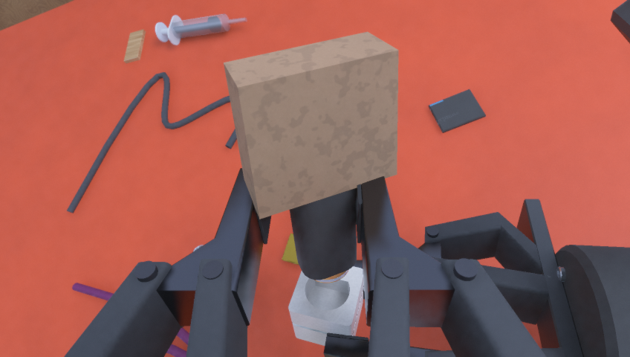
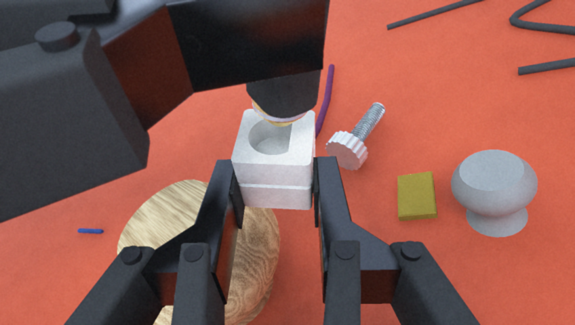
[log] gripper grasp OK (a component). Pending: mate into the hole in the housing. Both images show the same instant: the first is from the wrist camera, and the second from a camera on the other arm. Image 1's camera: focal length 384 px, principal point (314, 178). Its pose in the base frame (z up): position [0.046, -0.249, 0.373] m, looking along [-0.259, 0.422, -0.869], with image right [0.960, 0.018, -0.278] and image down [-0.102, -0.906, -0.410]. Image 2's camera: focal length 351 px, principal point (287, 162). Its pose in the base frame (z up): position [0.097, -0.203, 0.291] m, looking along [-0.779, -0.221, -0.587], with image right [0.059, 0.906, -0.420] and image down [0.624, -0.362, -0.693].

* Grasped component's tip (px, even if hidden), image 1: (328, 273)
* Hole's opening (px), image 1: (327, 289)
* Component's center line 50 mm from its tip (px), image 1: (318, 156)
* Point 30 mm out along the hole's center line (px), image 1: (322, 239)
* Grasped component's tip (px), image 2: (280, 118)
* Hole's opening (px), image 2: (274, 134)
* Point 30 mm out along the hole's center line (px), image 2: (262, 43)
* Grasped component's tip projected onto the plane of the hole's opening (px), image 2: (282, 135)
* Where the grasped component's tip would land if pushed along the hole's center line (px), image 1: (328, 283)

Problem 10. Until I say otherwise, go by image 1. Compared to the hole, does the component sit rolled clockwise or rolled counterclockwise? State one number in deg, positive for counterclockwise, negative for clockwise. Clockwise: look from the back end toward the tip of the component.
39.1

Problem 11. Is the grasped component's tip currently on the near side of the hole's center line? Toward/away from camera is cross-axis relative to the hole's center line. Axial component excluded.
No

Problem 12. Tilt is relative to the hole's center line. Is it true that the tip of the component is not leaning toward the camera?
No

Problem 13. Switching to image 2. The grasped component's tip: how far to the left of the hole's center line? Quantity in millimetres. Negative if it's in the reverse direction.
-2.2

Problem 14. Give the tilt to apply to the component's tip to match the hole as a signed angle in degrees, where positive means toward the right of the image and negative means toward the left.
+6.1°

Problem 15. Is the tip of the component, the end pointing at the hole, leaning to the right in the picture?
No
